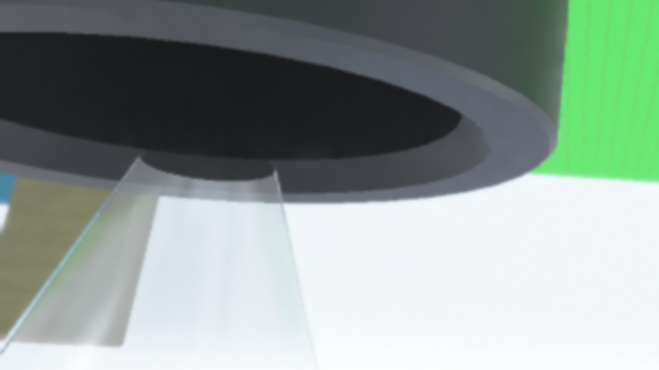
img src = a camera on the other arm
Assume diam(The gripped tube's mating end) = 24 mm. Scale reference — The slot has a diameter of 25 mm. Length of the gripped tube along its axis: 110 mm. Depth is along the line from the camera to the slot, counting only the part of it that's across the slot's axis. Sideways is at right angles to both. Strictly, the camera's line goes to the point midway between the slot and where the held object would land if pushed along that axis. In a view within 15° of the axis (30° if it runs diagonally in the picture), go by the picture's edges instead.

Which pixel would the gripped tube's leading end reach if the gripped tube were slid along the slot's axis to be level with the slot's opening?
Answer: [215, 131]
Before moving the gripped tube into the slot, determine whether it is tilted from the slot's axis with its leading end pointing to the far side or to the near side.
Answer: near side
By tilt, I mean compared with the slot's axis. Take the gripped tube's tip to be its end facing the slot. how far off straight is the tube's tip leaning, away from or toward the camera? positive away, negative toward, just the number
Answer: -27.6°
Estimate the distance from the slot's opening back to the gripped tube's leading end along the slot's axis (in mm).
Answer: 1.5 mm
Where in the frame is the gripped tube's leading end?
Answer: [209, 162]
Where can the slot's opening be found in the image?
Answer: [191, 130]
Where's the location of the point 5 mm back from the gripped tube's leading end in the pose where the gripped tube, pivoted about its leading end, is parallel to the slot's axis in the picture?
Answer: [188, 269]
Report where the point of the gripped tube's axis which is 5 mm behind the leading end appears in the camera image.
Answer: [187, 264]
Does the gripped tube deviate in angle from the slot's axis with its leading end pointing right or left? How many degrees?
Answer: right, 0.8 degrees
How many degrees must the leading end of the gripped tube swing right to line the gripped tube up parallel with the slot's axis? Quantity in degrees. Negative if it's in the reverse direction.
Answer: -0.8
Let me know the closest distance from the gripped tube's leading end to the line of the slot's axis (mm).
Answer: 1.1 mm
